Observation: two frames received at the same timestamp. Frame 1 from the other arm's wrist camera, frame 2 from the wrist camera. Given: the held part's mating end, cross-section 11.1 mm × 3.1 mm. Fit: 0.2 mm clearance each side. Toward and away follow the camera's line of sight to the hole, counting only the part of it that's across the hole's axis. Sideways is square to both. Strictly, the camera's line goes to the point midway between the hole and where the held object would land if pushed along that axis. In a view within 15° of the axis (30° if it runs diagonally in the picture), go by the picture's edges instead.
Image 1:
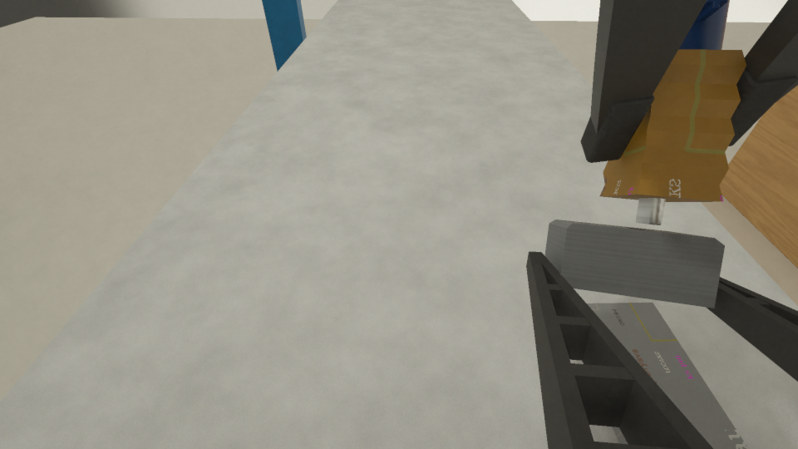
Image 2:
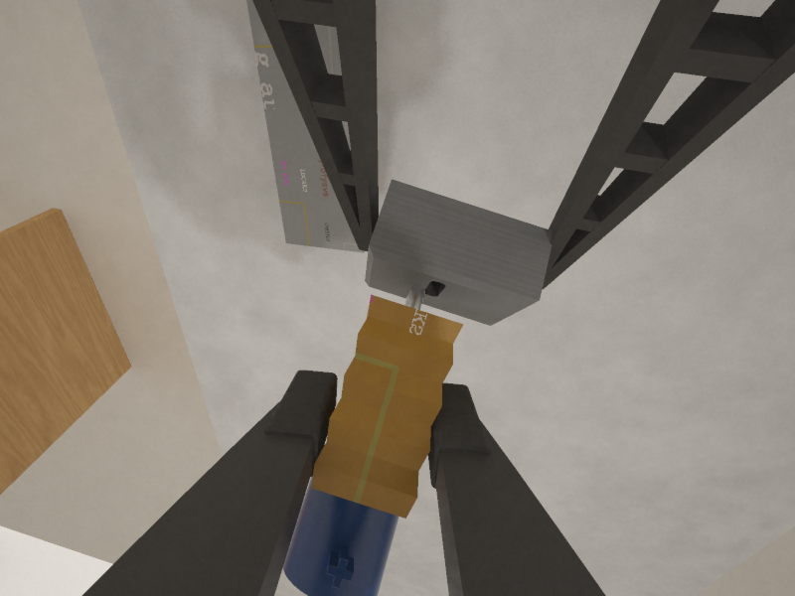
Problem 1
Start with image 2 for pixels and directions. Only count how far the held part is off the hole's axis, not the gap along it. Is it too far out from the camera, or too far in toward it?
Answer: Too far out from the camera, 1.6 mm.
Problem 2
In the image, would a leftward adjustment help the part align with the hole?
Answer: No
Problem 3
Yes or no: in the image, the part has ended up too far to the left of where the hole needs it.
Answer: Yes
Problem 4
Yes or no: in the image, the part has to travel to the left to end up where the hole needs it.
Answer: No
